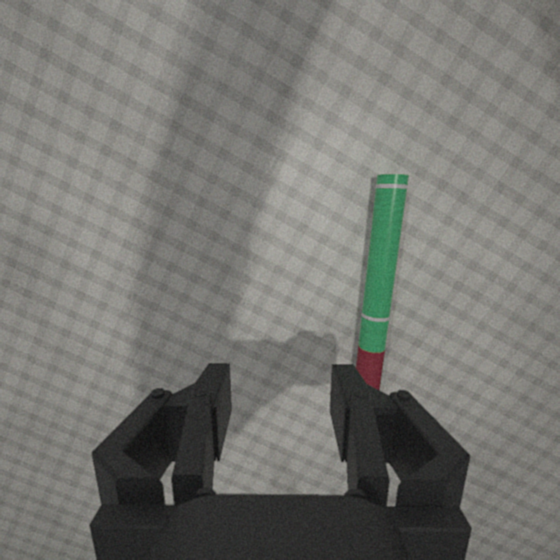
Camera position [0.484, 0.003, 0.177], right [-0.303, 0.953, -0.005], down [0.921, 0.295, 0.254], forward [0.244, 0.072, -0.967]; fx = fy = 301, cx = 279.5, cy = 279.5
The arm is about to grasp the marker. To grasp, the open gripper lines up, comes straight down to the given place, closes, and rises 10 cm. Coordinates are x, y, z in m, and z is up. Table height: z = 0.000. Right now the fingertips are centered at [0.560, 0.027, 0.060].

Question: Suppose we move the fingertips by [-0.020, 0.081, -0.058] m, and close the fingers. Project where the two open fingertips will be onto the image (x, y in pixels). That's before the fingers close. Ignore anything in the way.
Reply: [377, 340] and [447, 341]

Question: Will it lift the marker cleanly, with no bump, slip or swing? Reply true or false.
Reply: false

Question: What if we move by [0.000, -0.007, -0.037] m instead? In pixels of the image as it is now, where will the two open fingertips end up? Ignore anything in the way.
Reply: [230, 344] and [308, 344]

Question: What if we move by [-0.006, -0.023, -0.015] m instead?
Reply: [193, 345] and [285, 345]

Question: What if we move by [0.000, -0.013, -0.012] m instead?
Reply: [208, 364] and [300, 365]

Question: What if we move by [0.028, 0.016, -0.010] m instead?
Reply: [250, 429] and [338, 430]
